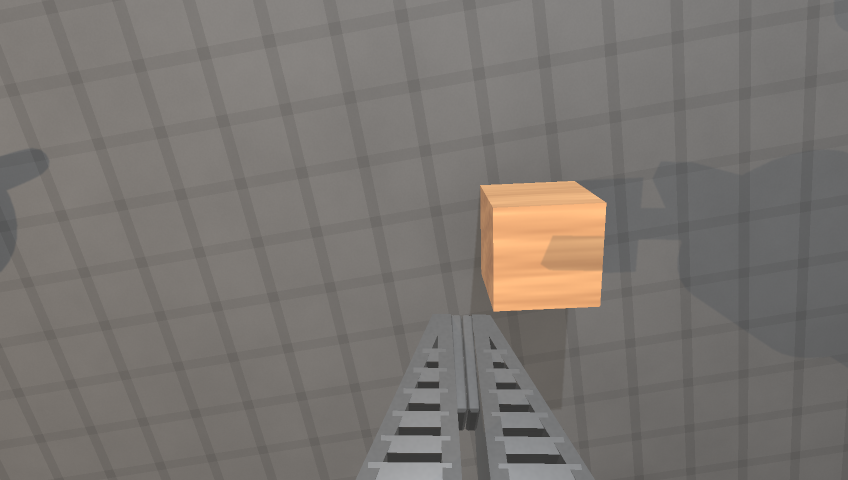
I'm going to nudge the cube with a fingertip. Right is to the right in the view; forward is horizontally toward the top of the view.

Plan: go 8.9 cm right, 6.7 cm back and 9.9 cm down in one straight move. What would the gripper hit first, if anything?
Nothing
